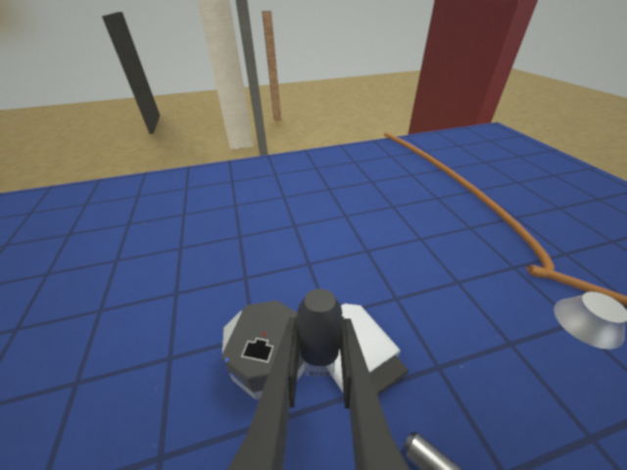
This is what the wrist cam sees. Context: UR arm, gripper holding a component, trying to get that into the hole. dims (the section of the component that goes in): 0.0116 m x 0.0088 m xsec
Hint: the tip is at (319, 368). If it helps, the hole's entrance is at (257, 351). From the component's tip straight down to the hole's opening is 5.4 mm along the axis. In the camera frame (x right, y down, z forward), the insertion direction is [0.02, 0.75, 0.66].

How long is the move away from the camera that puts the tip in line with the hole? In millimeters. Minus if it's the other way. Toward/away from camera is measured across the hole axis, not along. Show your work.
Tip at (319, 368), hole at (257, 351)
Gap along the axis ≈ 5.4 mm
Pushed straight in, it lands at (319, 374)
Its miss has a component of 37.1 px toward the camera
Scale that way ≈ 2.22 px/mm
Offset = 37.1 / 2.22 = 16.7 mm
=> +16.7
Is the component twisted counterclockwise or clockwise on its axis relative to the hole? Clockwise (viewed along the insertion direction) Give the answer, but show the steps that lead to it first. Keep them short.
Across its tip, its midline runs from (305, 368) to (333, 368)
Matched to the hole, that would run from (306, 365) to (333, 371)
So it's rolled about 11° counterclockwise
=> counterclockwise
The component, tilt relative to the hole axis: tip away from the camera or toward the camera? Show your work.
Tip at (319, 368)
30 mm back along its center line: (319, 326)
If it were straight, that would be at (319, 329)
The difference has a component of 3.1 px away from the camera
At about 2.62 px/mm, that's 3.1 / 2.62 = 1.2 mm
Its back end leans asin(1.2 / 30) = 2° that way, so its tip points toward the camera
=> toward
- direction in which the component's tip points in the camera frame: [0.01, 0.78, 0.63]
